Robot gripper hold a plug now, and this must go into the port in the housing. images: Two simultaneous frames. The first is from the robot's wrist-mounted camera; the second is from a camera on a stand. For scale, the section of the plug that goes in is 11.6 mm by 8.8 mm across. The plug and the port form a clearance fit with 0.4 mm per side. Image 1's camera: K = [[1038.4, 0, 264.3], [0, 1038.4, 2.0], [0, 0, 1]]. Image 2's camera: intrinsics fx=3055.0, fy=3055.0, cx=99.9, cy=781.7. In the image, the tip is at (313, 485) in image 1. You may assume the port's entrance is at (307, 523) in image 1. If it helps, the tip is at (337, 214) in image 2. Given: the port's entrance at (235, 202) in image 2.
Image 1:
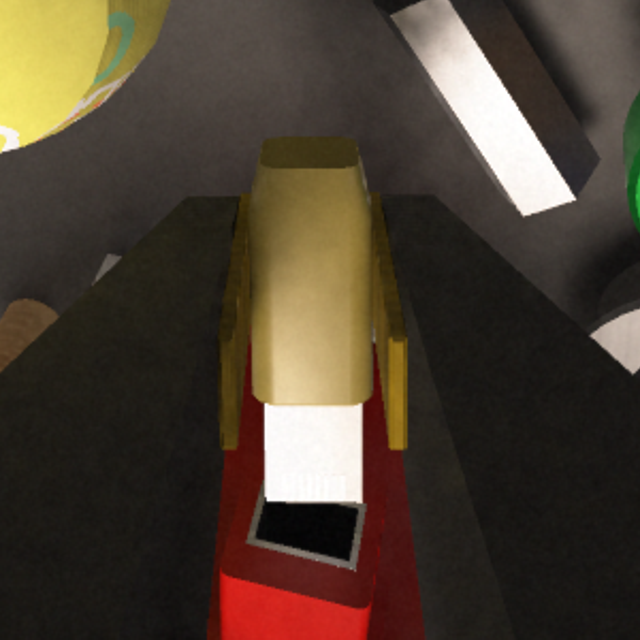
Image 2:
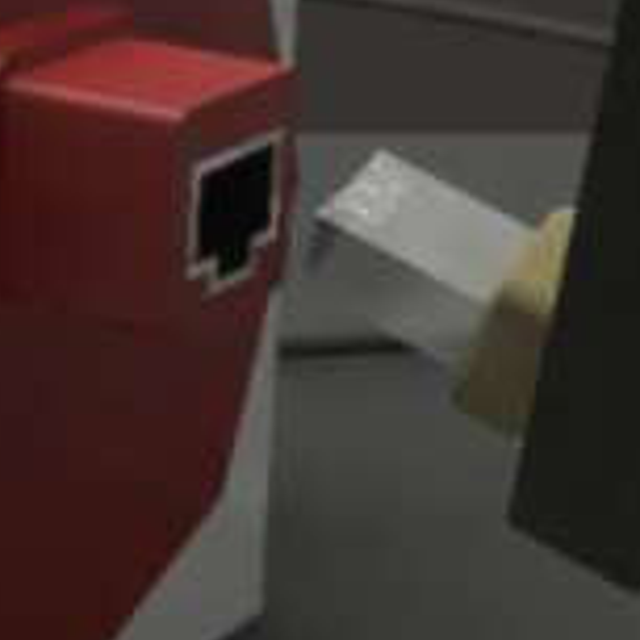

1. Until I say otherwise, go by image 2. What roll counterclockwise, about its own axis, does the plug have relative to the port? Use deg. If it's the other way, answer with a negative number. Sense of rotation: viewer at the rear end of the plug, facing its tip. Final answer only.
+11

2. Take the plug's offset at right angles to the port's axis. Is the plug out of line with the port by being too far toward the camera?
Yes

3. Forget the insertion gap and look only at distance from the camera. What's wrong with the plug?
Too close to the camera.

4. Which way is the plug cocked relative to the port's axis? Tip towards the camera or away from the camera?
towards

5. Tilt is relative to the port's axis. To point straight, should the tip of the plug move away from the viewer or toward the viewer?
away
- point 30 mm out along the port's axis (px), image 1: (318, 368)
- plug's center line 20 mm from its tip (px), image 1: (311, 337)
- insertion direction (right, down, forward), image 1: [-0.02, 0.86, 0.52]
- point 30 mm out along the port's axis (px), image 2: (580, 273)
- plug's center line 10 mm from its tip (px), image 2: (448, 274)
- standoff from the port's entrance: 9.4 mm
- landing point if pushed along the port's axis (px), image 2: (232, 193)
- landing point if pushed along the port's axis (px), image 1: (310, 530)

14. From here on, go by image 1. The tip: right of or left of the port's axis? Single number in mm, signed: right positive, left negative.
+0.5
